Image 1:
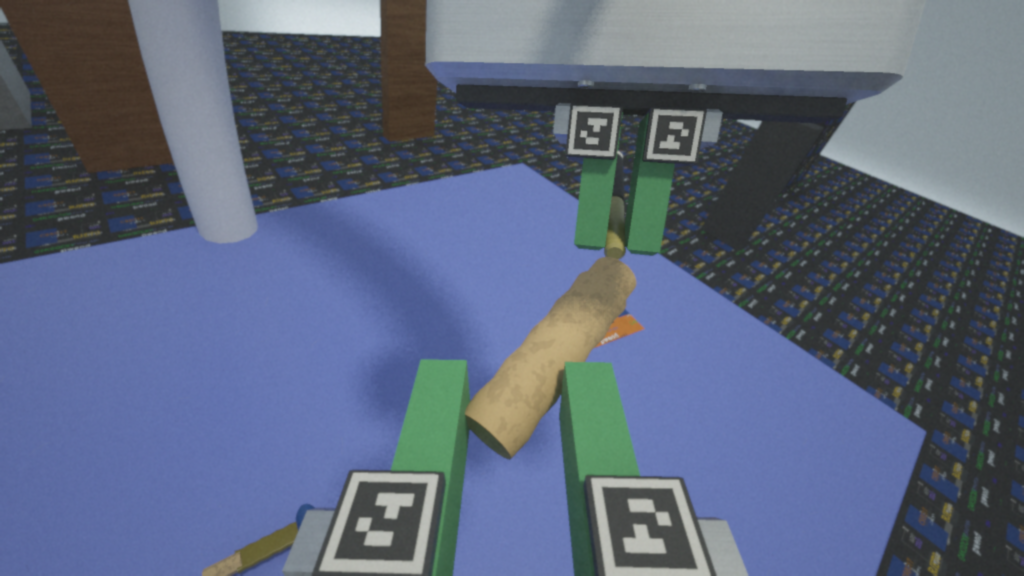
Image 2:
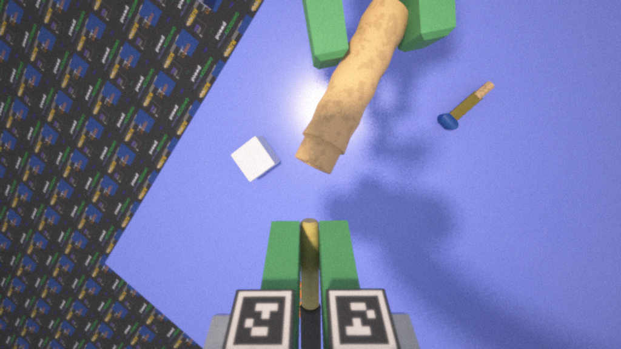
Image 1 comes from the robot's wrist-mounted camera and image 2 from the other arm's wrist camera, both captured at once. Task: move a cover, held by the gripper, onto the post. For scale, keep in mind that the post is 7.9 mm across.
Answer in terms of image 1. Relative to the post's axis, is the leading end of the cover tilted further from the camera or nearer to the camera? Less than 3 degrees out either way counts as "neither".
nearer

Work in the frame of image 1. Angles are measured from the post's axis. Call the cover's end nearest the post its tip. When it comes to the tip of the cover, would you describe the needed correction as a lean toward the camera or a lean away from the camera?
Away

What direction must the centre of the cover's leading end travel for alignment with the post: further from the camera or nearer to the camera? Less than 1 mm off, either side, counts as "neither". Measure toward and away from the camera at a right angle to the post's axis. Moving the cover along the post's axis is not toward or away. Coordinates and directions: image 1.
further

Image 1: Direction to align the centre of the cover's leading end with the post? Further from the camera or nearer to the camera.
further

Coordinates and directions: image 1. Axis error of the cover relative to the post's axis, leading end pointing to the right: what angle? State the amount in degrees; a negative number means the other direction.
29

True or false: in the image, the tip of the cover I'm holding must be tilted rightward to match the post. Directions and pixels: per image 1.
False
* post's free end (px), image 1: (614,253)
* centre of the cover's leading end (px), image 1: (615,274)
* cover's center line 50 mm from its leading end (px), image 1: (517,397)
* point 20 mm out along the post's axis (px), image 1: (615,287)
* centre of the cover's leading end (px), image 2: (312,165)
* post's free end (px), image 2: (309,220)
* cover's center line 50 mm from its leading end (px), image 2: (373,44)
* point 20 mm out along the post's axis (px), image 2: (308,172)
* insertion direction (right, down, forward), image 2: [0.01, 0.98, 0.18]
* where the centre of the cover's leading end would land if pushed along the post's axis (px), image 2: (312,228)
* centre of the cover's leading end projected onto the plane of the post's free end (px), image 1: (614,234)

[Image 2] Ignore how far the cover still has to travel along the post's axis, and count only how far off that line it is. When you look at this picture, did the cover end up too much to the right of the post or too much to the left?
right

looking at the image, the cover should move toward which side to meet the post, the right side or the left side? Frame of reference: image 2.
the left side
